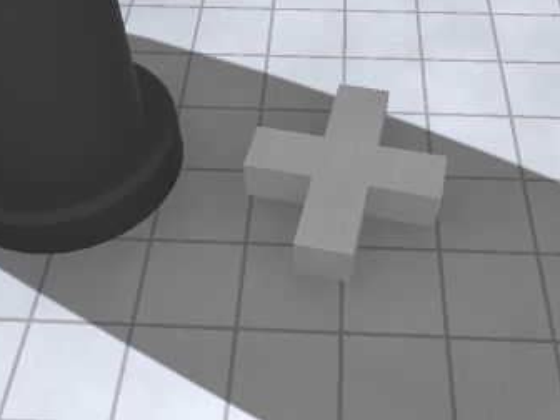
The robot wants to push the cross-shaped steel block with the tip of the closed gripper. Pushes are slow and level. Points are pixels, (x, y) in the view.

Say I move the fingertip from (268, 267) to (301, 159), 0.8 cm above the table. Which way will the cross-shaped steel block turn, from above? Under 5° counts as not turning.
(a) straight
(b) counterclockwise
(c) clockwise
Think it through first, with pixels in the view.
In the view, it goes mostly up.
The center of mass is at (344, 176).
The push's line passes left of the center of mass.
Pushing up, left of the center of mass, turns it clockwise.
Answer: c
